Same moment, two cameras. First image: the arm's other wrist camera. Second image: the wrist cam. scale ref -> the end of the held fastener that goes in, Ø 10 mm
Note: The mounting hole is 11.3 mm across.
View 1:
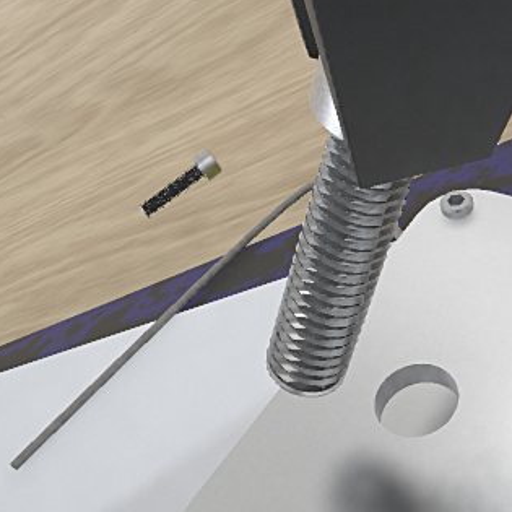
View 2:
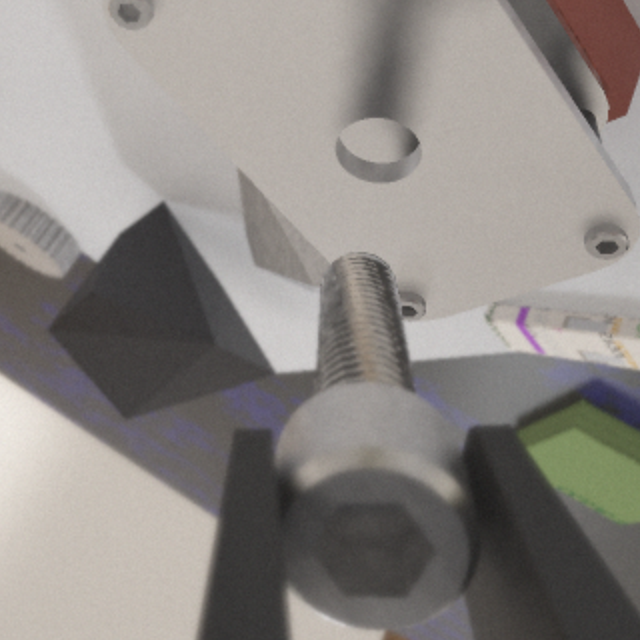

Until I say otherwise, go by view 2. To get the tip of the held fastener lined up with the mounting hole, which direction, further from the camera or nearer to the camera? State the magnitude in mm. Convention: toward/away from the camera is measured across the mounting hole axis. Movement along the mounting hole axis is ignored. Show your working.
View 2: tip at [359, 286], mounting hole at [378, 151]
View 1: tip at [305, 367], mounting hole at [416, 399]
Let g be the gap along the axis, d the offset away from view 2's camera, and s the offset to the right in view 2
s ≈ -0.9 mm
In view 2 it looks 17.5 mm out along the axis: 0.65 g + 0.76 d = 17.5
In view 1 it looks -11.8 mm across the axis (right is positive): -0.99 d + 0.14 s = -11.8
Solving: g = 13.1 mm, d = 11.8 mm
Answer: 11.8 mm nearer

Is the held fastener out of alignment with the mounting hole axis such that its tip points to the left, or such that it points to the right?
Left

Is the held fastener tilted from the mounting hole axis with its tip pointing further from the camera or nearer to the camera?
Further
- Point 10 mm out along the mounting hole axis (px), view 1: [402, 350]
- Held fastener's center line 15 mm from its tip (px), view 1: [334, 274]
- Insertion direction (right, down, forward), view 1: [0.18, 0.79, 0.58]
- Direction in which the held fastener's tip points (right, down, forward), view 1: [-0.28, 0.83, 0.48]
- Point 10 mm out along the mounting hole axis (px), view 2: [373, 205]
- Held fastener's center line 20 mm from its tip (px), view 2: [363, 366]
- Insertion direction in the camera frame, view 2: [0.17, -0.62, 0.77]
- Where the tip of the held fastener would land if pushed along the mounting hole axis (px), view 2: [366, 213]
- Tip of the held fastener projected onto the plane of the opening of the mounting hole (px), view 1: [330, 431]
